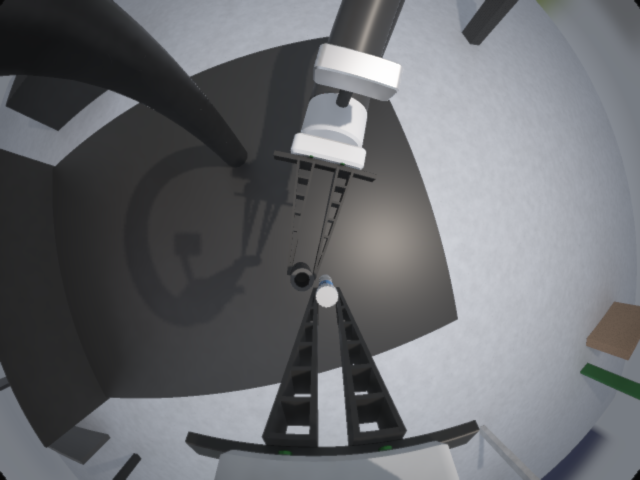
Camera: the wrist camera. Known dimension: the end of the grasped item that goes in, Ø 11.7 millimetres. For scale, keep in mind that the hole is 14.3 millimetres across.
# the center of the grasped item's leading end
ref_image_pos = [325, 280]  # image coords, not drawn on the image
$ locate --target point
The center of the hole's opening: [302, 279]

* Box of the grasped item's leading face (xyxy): [319, 274, 330, 286]
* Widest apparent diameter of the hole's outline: 15 px
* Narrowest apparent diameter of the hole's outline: 15 px
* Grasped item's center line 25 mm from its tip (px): [325, 285]
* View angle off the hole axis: 10 degrees
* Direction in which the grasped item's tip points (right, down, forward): [0.01, 0.01, 1.00]

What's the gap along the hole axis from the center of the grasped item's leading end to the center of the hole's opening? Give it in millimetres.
Can't tell exactly when looking along the axis: roughly 0 to 23 mm. A look from the side would help.
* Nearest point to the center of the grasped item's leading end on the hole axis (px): [302, 280]
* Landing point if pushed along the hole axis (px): [324, 279]

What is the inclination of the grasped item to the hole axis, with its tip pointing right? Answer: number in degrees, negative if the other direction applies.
6

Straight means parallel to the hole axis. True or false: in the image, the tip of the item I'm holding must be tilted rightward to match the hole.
False
